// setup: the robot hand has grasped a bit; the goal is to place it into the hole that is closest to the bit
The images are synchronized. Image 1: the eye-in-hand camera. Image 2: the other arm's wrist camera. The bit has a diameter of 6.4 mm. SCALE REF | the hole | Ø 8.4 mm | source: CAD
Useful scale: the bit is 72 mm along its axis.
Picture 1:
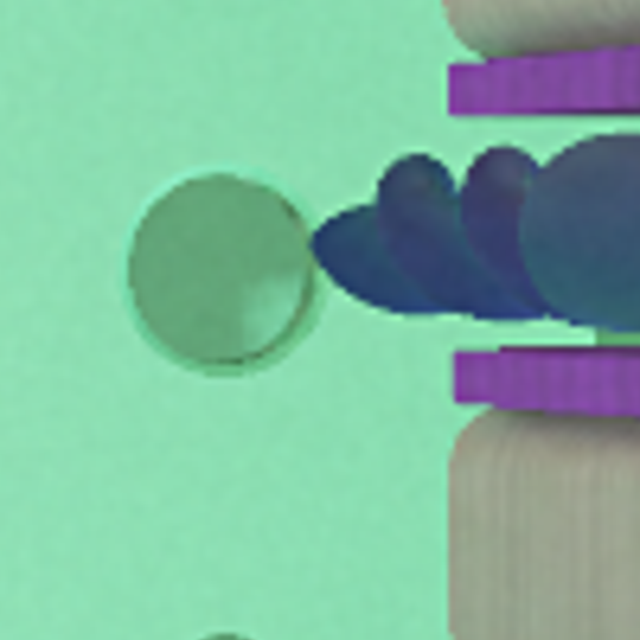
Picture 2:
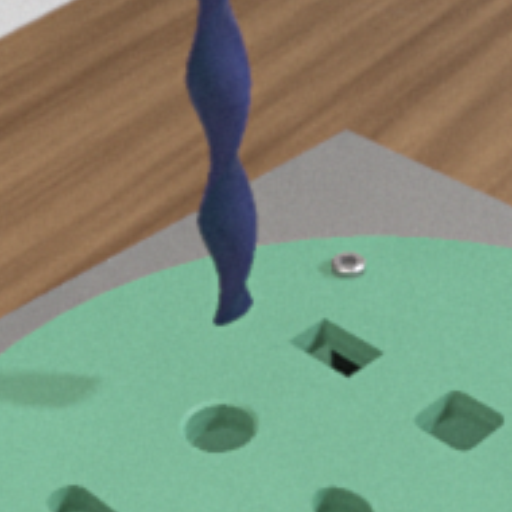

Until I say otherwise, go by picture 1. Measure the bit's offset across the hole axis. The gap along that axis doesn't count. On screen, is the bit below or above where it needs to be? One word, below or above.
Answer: above
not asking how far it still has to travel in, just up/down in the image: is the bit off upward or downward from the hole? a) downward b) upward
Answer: b
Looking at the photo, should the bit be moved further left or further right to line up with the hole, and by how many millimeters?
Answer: Further left, 4.7 mm
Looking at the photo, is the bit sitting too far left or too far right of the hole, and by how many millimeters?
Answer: Too far right, 4.7 mm
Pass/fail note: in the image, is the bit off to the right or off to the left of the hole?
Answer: Off to the right
